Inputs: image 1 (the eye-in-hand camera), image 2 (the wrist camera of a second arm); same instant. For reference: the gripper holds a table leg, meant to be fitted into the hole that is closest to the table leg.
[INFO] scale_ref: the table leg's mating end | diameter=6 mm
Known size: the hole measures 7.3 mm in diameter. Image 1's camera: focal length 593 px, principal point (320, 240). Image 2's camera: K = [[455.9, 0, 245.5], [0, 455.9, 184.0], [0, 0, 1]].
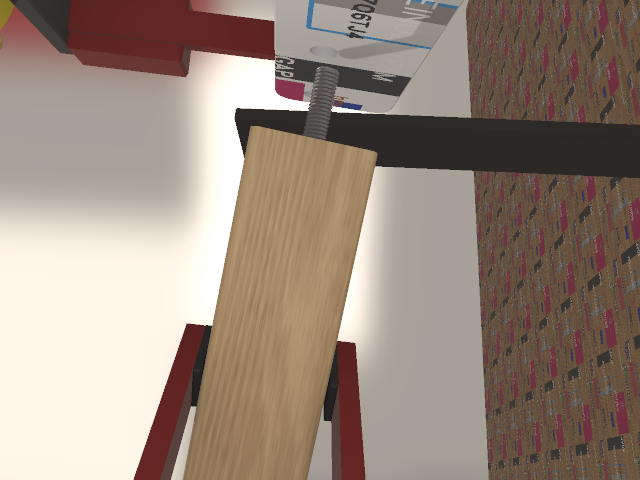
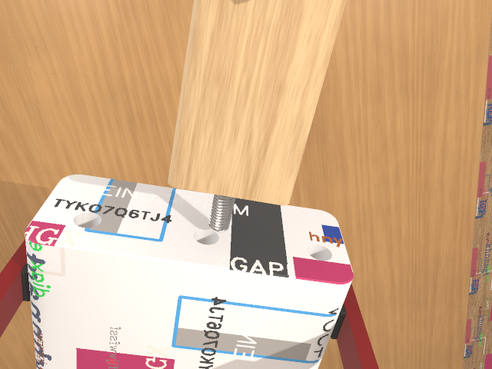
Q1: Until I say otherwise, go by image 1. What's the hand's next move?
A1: Swing the table leg's tail end 3 degrees to the right, pivoting on its tip. Move the table leg 1.4 mm to the left and 3.1 mm toward the viewer. Then guide it straight in.
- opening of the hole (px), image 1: (324, 52)
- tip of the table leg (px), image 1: (328, 70)
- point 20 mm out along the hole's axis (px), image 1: (313, 132)
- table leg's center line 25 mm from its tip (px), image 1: (307, 168)
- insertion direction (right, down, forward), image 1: [0.14, -0.99, 0.08]
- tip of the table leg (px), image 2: (218, 225)
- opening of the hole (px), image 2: (206, 236)
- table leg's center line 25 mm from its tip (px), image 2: (234, 149)
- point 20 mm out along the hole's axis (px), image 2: (216, 175)
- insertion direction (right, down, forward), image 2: [-0.17, 0.85, 0.50]
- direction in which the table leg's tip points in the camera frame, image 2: [-0.19, 0.82, 0.54]
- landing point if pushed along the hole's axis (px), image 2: (217, 234)
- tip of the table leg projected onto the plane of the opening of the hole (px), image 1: (329, 57)

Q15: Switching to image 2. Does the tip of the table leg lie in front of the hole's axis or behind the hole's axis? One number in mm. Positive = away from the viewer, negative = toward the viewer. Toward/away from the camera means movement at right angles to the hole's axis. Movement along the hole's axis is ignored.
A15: 1.6

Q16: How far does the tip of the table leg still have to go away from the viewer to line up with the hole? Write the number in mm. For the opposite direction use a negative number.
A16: -1.6
